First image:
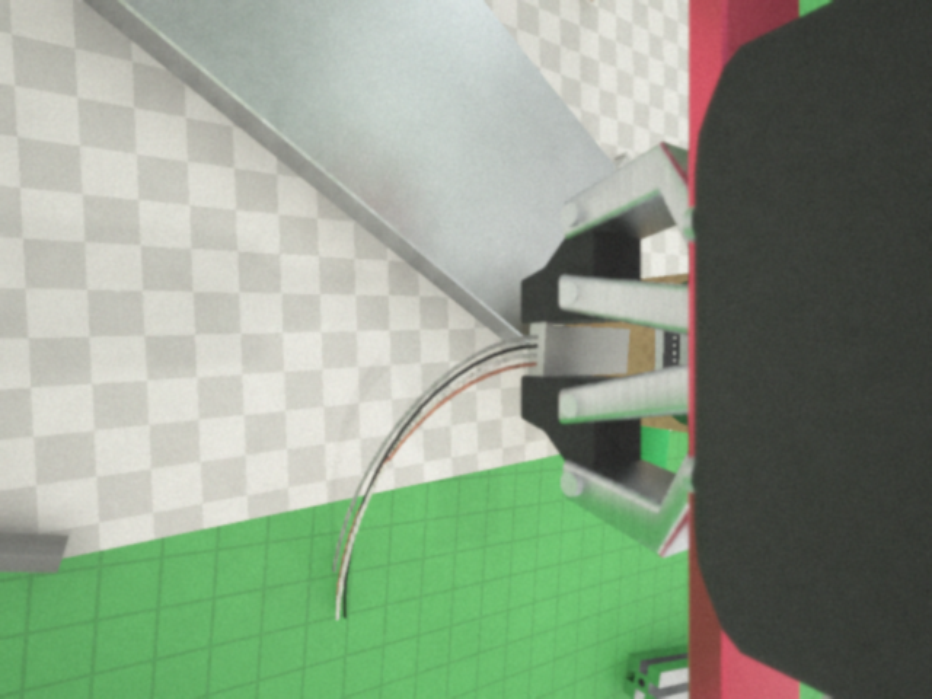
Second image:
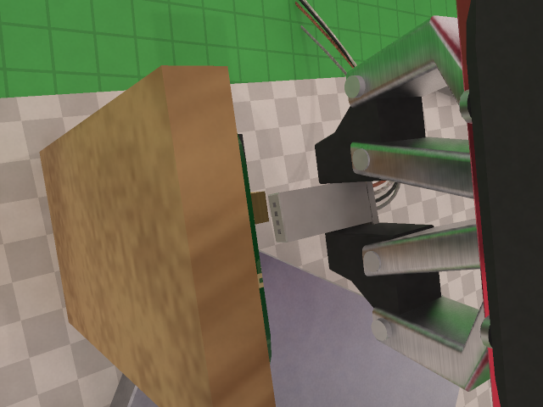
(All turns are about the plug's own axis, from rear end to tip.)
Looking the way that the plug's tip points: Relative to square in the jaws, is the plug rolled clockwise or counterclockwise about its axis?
clockwise
